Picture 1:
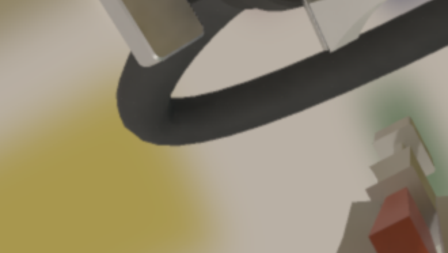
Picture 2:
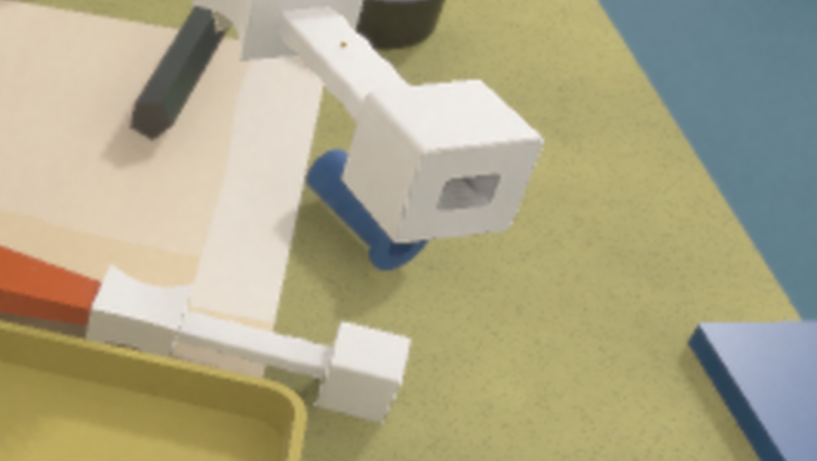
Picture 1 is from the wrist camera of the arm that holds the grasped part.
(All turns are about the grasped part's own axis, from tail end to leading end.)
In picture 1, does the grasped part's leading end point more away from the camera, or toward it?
Away

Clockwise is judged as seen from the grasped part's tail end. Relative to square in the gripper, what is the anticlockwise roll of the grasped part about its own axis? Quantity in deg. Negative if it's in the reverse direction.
23

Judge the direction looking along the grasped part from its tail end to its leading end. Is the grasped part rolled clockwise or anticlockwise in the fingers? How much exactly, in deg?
Anticlockwise, 23 deg

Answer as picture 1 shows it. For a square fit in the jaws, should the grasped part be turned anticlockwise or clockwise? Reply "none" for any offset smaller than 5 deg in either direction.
Clockwise
